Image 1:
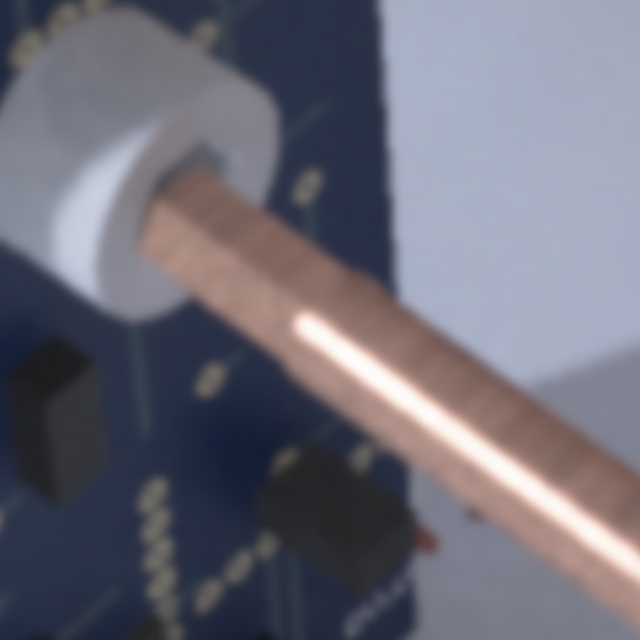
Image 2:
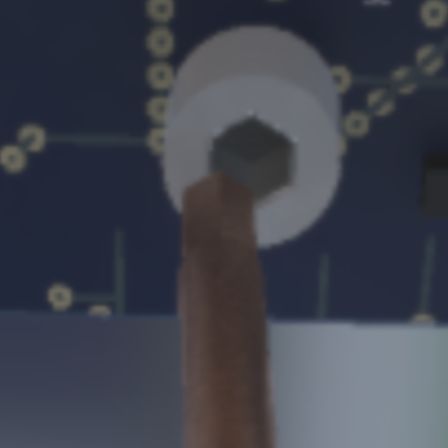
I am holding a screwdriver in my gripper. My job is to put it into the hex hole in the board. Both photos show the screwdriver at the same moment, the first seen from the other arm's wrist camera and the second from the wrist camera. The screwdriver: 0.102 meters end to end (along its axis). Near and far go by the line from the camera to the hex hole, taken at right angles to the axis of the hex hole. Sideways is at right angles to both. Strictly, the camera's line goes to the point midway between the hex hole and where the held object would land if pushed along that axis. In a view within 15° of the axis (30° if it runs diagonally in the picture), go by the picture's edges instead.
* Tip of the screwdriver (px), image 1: x=174, y=213
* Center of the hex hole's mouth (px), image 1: x=187, y=201
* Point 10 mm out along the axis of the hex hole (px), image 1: x=340, y=303
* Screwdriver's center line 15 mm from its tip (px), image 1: x=408, y=383
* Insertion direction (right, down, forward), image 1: [-0.73, -0.40, 0.56]
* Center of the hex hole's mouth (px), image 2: x=251, y=163
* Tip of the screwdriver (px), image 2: x=216, y=206
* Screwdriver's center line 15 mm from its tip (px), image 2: x=223, y=314
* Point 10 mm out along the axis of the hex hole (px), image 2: x=248, y=232
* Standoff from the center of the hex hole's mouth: 1.6 mm
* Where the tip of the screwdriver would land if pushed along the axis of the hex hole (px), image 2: x=217, y=195
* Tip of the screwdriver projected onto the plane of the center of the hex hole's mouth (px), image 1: x=149, y=196
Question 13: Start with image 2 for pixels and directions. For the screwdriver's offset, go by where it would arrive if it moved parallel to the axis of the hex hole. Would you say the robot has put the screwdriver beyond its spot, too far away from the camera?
Yes
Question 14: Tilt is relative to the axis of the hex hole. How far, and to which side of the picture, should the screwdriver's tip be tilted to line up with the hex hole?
4° to the right
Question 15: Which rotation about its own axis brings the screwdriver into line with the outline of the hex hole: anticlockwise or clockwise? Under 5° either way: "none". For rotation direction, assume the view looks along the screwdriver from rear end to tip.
none
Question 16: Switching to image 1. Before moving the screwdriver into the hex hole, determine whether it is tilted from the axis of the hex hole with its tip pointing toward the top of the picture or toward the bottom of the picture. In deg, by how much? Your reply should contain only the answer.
Up, 2°
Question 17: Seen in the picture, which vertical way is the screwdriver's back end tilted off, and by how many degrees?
Down, 2°
